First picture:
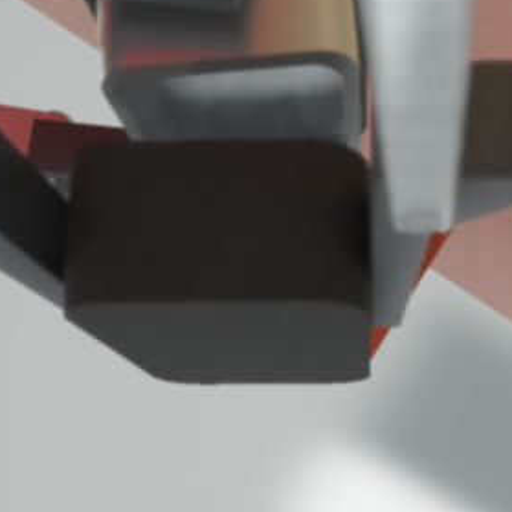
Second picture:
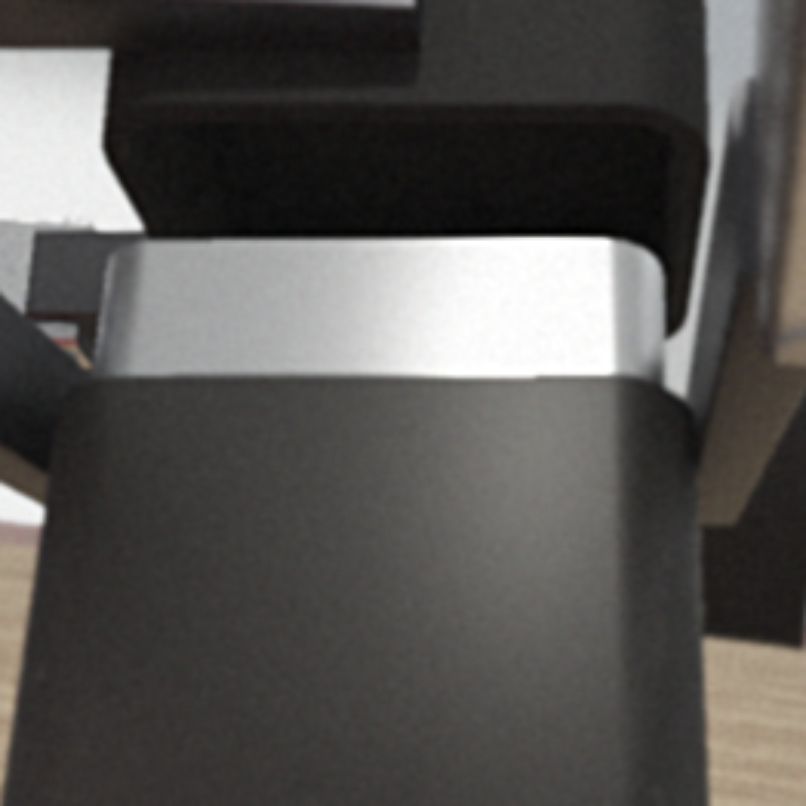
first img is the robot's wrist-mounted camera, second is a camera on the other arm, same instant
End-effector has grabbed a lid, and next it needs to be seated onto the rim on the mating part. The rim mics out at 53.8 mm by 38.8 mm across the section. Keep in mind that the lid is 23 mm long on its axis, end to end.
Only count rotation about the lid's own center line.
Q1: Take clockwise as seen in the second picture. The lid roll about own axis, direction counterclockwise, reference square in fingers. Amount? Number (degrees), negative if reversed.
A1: 0
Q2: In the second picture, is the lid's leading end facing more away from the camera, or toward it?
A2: toward
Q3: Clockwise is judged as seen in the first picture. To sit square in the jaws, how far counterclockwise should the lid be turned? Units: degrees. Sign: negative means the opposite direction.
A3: 0
